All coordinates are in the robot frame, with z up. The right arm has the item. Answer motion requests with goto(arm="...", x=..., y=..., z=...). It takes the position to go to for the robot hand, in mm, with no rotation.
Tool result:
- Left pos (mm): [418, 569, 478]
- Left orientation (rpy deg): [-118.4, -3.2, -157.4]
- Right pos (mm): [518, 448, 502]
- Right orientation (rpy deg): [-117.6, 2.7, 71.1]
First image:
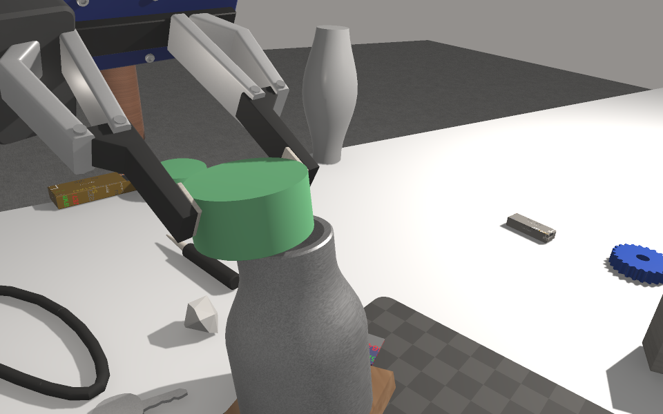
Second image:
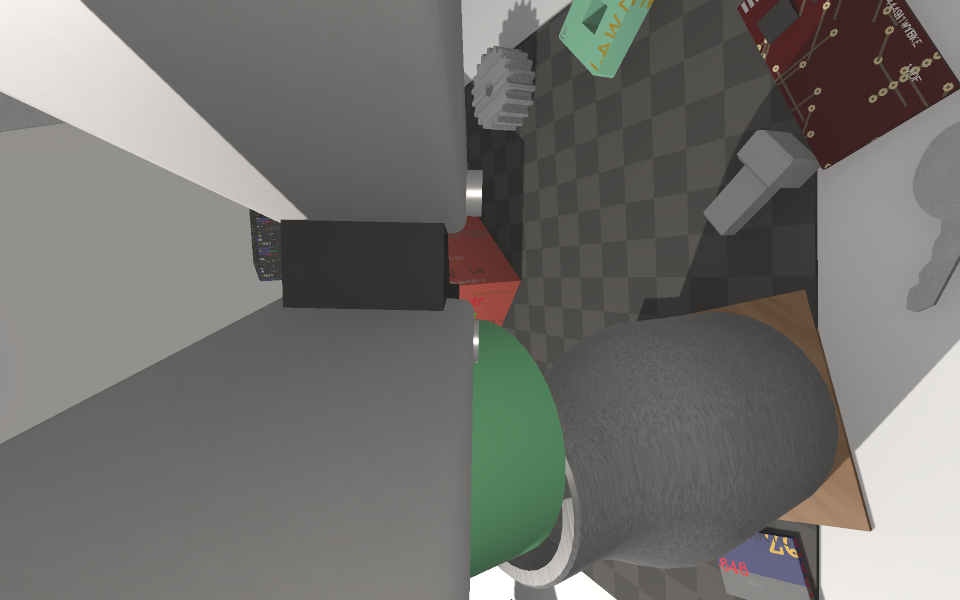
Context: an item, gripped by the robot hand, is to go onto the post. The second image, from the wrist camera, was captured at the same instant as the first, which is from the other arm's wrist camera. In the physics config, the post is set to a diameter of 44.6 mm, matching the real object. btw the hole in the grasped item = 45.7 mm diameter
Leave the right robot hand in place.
goto(arm="right", x=518, y=448, z=502)
